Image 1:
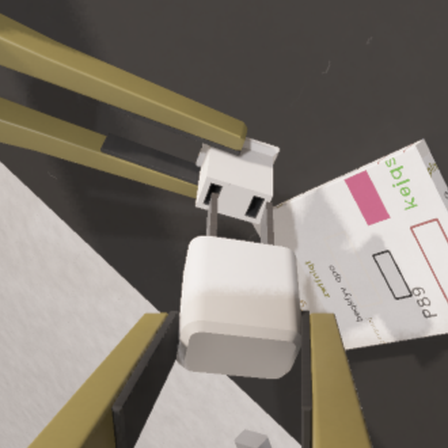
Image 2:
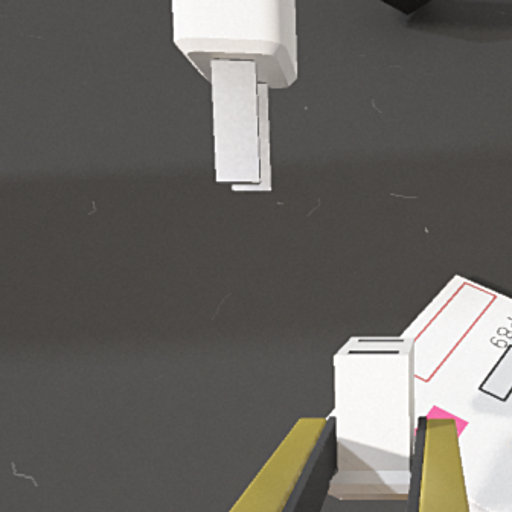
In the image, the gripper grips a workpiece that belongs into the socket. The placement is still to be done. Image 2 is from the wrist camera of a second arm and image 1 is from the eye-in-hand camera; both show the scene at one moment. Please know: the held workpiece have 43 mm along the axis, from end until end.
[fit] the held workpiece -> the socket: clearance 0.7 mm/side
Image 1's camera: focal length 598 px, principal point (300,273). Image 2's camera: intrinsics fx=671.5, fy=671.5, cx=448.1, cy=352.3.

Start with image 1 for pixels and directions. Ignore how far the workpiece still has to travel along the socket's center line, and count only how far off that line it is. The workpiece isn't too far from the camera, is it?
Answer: No, it isn't.

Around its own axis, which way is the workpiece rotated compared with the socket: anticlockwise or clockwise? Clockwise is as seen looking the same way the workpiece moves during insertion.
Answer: Anticlockwise

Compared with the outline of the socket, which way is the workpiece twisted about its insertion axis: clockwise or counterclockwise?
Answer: It's twisted counterclockwise.

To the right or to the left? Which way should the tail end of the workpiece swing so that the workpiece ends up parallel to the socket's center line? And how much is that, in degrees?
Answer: Left, 2.2 degrees

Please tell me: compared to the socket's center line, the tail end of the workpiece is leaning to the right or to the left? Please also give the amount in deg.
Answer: Right, 2.2 degrees

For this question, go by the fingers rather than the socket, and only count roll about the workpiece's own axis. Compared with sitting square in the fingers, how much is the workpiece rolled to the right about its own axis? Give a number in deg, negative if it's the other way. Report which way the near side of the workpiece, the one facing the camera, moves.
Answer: 15.4
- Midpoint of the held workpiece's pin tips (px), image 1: (239,206)
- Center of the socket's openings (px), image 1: (233,201)
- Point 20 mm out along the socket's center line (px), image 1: (230,249)
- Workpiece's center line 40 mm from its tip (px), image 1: (239,345)
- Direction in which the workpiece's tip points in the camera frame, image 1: [-0.06, -0.74, 0.67]
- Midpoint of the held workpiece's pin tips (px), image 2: (246,189)
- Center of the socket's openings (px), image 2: (377,345)
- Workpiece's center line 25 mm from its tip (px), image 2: (239,25)
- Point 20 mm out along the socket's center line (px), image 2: (375,228)
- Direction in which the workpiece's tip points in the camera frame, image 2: [0.00, 0.99, 0.13]
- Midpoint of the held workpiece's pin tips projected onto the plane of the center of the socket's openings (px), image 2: (254,349)
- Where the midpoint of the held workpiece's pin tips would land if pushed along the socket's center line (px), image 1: (243,142)

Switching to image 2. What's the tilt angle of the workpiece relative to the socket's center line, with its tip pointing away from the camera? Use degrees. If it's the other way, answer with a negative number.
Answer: -2.2

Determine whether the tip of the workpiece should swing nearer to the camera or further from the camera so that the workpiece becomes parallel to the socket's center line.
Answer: Further
